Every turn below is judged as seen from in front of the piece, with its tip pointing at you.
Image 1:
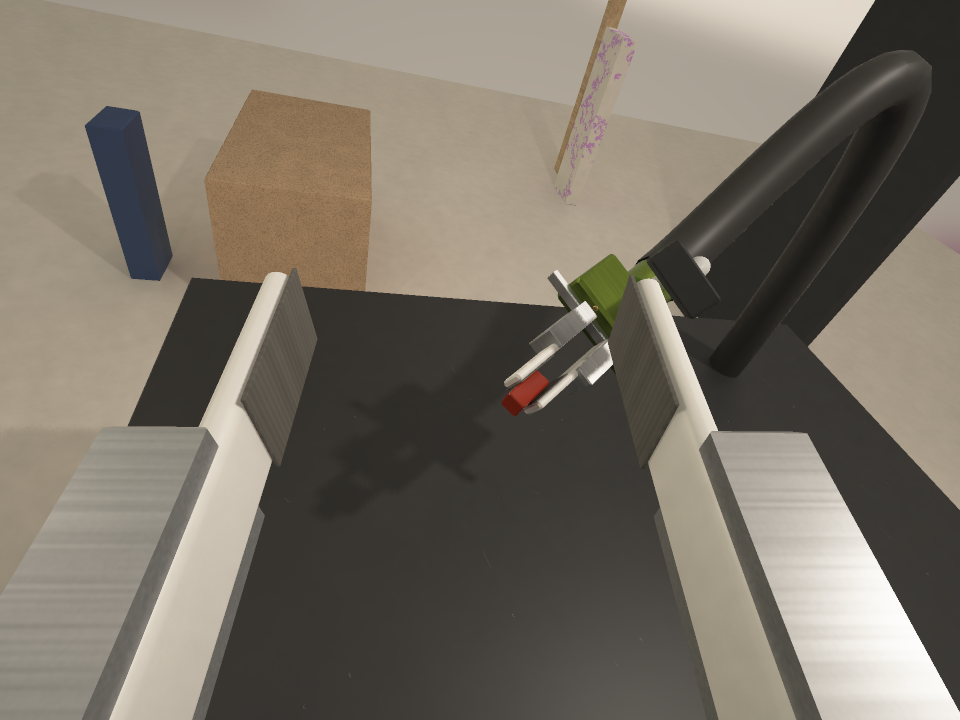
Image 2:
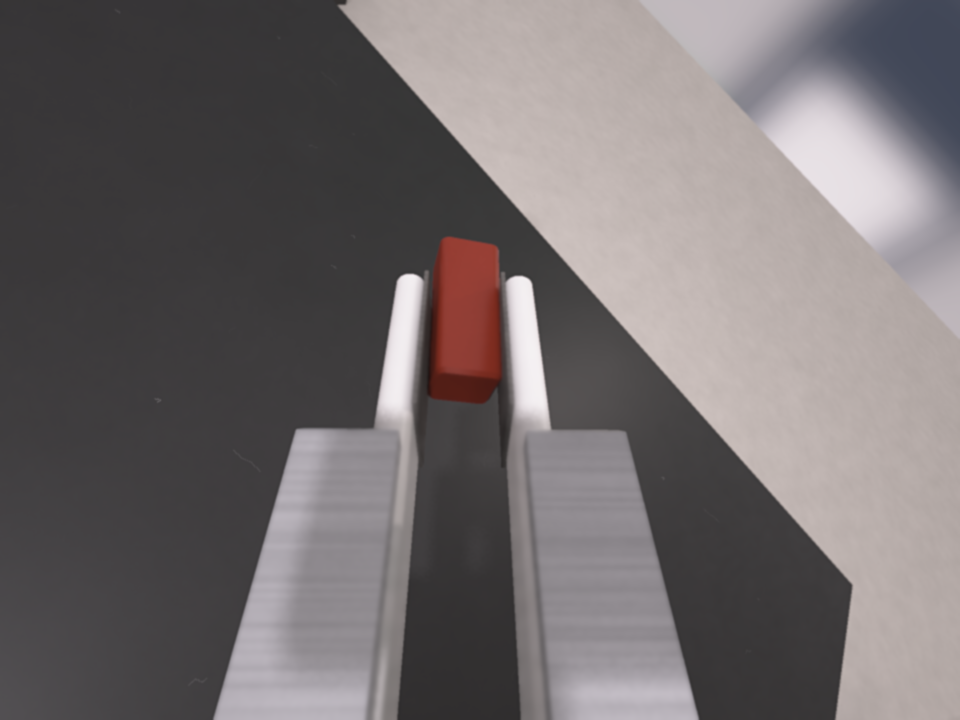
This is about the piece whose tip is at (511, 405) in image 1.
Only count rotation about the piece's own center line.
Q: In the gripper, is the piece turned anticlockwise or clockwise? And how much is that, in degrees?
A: 12.4 degrees anticlockwise

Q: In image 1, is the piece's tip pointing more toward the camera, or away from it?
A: Toward

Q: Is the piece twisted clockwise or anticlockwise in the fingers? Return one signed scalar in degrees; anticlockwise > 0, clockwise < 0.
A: 12.4

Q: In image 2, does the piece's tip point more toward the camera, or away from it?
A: Away
